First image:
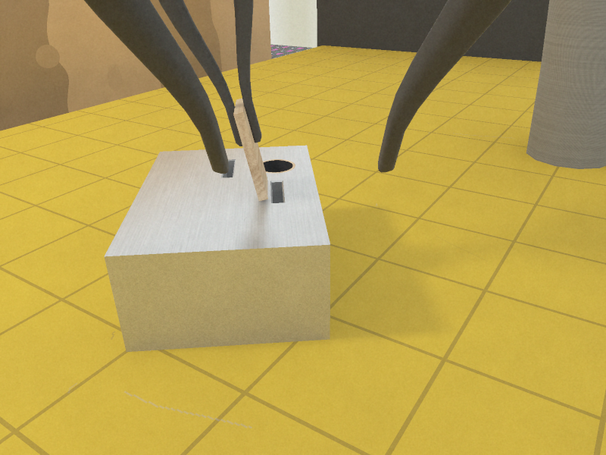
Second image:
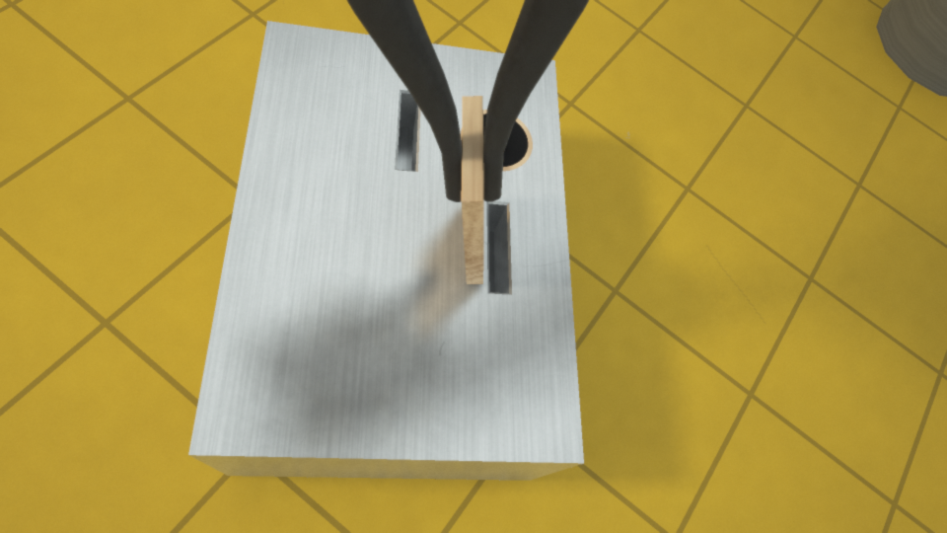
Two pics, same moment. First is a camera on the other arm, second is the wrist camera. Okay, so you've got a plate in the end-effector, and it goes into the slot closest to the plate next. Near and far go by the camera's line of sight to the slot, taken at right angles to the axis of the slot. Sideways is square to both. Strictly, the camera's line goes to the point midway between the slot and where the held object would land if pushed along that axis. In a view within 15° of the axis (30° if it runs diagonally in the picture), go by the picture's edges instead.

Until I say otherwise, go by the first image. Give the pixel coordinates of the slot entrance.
[277, 191]
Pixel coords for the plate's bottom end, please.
[263, 189]
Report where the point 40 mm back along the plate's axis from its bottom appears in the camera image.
[239, 106]
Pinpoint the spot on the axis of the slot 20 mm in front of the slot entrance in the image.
[275, 150]
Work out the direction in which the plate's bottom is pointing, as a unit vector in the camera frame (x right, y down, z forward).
[0.22, 0.86, 0.46]
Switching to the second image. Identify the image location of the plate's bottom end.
[474, 240]
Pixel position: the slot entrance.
[499, 246]
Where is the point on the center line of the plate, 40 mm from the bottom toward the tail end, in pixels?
[472, 147]
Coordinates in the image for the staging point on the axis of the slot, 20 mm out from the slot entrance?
[518, 208]
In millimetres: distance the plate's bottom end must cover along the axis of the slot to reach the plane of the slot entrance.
0.8 mm
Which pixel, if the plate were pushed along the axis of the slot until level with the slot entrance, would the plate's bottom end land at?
[474, 241]
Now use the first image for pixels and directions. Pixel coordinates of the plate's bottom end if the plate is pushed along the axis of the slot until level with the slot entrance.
[263, 191]
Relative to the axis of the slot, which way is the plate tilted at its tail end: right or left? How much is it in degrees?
Left, 11°
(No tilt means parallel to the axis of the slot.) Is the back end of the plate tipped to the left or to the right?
left
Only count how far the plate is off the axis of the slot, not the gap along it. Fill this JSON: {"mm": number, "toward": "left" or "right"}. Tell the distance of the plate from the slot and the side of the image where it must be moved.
{"mm": 6.4, "toward": "right"}
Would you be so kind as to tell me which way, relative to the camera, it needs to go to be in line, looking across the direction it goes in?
Toward the camera
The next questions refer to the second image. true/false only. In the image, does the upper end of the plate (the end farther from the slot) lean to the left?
true
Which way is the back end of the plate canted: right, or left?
It's canted left.
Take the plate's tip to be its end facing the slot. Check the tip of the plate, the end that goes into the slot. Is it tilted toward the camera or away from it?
Away from it
